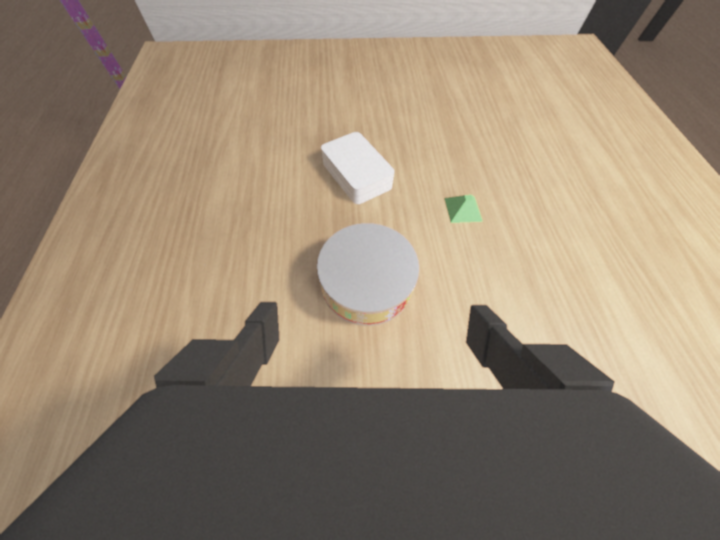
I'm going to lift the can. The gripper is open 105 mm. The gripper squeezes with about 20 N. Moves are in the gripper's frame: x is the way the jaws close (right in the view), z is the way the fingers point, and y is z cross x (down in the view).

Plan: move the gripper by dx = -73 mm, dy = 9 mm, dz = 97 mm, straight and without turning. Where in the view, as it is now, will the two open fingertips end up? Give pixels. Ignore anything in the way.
(223, 280) and (343, 282)

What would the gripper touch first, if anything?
The can

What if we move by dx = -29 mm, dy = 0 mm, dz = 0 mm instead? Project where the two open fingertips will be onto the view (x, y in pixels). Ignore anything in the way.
(227, 320) and (416, 323)

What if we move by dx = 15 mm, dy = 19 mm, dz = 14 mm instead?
(311, 339) and (480, 342)

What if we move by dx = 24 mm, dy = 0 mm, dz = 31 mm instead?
(327, 301) and (487, 303)
